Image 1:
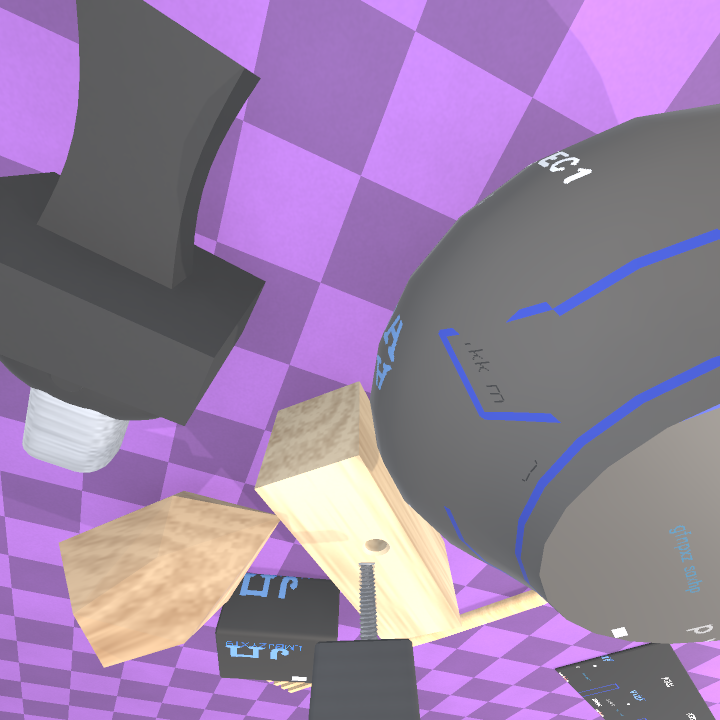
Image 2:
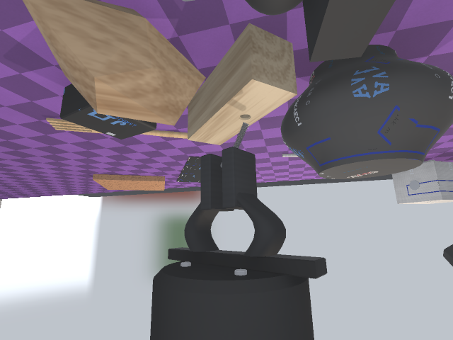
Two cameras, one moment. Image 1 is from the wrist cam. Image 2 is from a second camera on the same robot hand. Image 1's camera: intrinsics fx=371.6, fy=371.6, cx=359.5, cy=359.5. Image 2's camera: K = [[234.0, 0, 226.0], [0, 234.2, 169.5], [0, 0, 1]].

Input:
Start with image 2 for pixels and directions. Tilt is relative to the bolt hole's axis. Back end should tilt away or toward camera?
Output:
toward

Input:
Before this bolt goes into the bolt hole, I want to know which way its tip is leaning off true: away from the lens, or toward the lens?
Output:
Toward the lens

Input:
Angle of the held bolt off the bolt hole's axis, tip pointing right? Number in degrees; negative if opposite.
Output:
+26

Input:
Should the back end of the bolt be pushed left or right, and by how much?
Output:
Right, 26°

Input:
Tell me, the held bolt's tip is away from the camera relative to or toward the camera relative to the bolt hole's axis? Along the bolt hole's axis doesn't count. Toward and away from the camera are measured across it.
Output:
Toward
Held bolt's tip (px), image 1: [366, 562]
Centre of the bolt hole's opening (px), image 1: [375, 547]
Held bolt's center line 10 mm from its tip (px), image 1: [368, 615]
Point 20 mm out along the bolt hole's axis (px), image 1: [379, 643]
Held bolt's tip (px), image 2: [246, 123]
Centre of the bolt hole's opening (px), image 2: [244, 117]
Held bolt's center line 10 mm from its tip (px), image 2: [238, 141]
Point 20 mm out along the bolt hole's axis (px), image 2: [246, 153]
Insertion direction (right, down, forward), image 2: [-0.02, -0.97, 0.23]
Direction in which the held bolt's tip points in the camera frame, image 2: [0.39, -0.91, -0.14]
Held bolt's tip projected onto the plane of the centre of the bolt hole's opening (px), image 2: [245, 114]
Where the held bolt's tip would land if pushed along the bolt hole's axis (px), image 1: [366, 542]

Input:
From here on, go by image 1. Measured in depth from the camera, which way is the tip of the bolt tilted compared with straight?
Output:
Toward the camera

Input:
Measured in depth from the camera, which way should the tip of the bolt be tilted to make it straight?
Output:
Away from the camera
